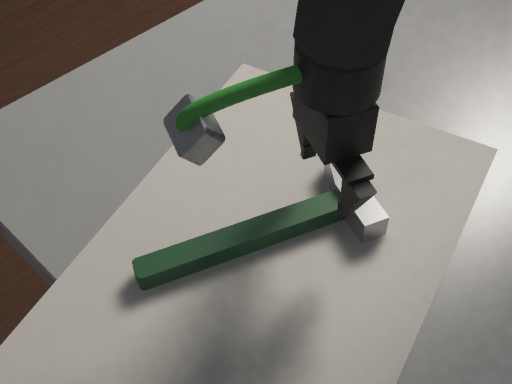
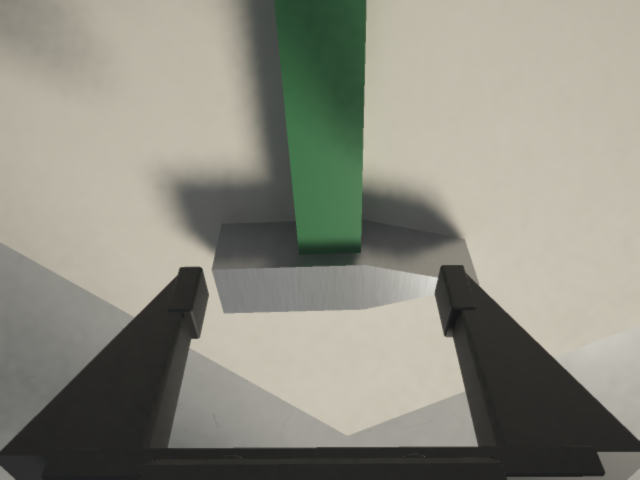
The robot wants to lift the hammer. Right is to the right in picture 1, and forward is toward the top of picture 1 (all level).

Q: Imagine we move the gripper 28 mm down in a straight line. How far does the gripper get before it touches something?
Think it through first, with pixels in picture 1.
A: Path of the gripper's tip: (325, 183) to (323, 203)
Height above the table: 51 mm to 23 mm
Nothing is in the way.
Answer: All the way
